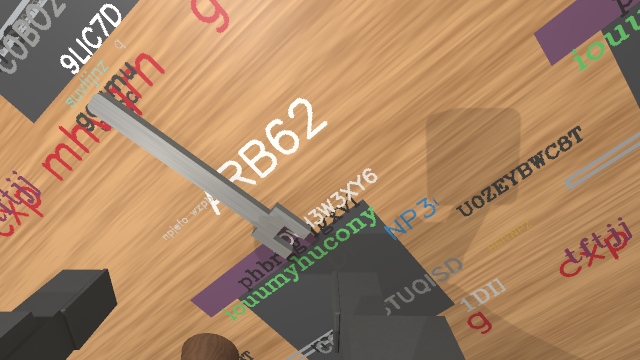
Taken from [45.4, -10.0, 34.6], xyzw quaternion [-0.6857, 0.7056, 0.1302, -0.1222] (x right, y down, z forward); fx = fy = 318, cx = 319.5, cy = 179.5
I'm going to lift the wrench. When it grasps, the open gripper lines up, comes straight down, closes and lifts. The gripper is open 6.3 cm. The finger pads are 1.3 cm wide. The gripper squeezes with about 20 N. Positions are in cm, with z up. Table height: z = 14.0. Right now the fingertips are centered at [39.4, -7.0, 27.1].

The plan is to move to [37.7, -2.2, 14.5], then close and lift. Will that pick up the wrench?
Yes

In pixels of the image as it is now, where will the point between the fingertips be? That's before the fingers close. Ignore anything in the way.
[210, 185]

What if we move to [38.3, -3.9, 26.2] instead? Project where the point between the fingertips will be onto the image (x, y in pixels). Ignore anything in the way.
[142, 297]

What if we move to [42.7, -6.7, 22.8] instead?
[237, 140]

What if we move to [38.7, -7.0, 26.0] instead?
[235, 281]

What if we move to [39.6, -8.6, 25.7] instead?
[282, 251]

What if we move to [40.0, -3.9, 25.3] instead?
[146, 240]

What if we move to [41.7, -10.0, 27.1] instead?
[322, 215]

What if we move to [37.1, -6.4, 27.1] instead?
[212, 347]
